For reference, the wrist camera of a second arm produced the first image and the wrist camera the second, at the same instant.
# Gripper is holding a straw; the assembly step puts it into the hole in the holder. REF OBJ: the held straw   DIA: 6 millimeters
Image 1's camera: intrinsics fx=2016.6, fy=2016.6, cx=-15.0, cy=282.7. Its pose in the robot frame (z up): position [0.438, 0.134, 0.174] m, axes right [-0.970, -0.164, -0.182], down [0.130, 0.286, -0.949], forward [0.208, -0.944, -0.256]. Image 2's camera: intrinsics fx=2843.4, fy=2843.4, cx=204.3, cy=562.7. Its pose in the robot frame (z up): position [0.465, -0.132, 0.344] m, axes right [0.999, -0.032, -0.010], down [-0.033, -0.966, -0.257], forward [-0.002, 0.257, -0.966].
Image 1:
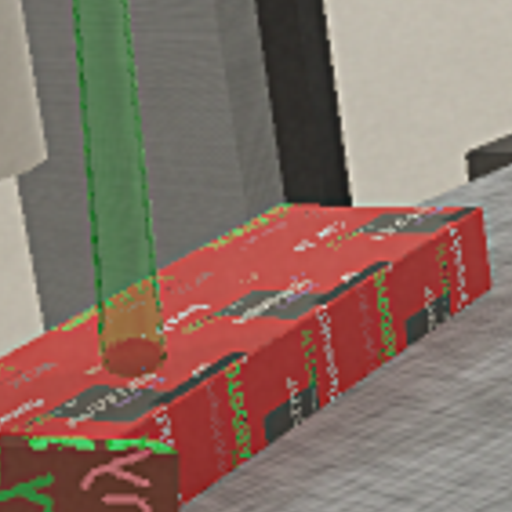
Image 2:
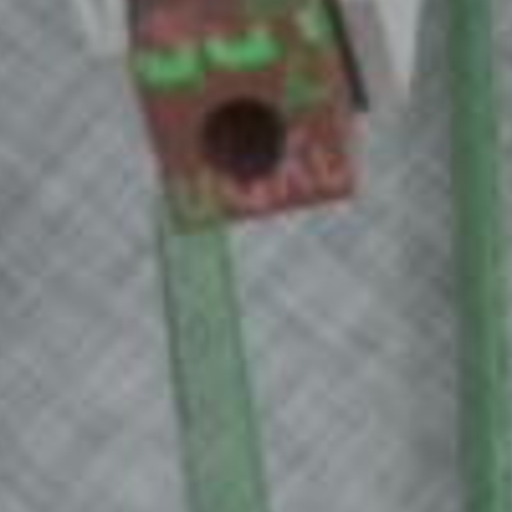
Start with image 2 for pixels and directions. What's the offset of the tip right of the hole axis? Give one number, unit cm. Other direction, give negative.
-0.4
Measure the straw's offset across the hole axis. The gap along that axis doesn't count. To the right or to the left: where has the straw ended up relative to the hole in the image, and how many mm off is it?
To the left, 4 mm
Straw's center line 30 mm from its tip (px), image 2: [217, 429]
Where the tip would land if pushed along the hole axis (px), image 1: [132, 476]
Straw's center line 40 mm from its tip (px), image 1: [105, 59]
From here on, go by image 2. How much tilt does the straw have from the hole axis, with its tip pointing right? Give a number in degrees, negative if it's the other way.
-9
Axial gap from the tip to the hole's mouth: 1.2 cm
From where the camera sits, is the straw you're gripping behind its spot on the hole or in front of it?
Behind
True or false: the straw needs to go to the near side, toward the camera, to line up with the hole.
True
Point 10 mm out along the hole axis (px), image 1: [81, 369]
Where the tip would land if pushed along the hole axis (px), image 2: [194, 160]
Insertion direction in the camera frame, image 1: [-0.05, 0.89, -0.46]
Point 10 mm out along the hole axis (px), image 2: [239, 182]
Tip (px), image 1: [133, 357]
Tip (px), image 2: [187, 210]
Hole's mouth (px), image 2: [244, 140]
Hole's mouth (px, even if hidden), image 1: [78, 471]
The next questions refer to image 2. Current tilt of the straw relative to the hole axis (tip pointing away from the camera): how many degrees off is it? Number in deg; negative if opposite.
-11
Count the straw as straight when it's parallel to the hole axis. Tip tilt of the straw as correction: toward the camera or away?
As correction, the tip should be tilted 11° away from the camera.
